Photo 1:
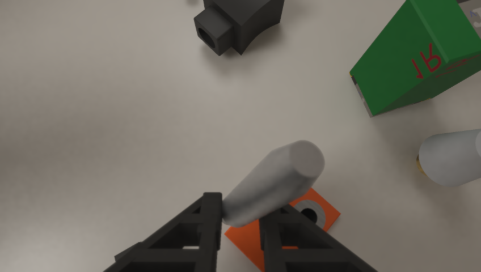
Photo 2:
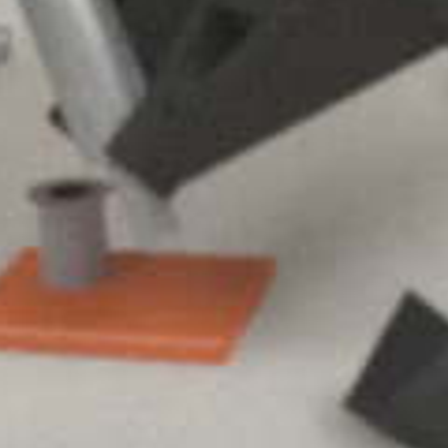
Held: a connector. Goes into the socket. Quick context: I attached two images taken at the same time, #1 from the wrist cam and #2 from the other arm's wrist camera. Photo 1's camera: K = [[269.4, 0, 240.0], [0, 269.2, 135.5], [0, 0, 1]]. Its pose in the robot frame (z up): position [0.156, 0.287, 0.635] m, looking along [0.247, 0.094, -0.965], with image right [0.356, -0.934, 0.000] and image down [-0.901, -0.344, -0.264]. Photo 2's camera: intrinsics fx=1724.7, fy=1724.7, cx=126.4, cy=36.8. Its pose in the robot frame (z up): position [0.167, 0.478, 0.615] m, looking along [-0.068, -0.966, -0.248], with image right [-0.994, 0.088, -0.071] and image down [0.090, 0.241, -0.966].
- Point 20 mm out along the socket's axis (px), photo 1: (326, 219)
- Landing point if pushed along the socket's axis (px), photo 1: (227, 216)
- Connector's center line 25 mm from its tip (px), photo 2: (79, 40)
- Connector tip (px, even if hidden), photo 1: (227, 216)
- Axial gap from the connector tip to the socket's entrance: 2 mm
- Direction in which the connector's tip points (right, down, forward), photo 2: [0.37, 0.93, 0.06]
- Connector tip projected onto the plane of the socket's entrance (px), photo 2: (162, 255)
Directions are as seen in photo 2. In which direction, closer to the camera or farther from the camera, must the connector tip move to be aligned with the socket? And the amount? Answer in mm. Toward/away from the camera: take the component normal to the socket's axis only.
Farther, 25 mm
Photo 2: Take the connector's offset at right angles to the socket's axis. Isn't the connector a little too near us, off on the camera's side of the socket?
Yes
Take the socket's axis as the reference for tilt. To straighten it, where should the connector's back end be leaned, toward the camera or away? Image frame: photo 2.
It should be leaned toward the camera.
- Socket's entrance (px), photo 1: (308, 217)
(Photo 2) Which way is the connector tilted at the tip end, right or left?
Right
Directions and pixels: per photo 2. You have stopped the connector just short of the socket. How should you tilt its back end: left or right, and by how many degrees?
Right, 17.6°
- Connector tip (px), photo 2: (161, 239)
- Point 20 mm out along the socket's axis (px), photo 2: (57, 43)
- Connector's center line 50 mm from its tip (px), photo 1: (301, 162)
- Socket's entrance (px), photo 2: (69, 191)
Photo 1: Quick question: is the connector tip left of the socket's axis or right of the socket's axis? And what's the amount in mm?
Left, 27 mm
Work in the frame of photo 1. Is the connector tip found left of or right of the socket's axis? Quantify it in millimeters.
Left, 27 mm
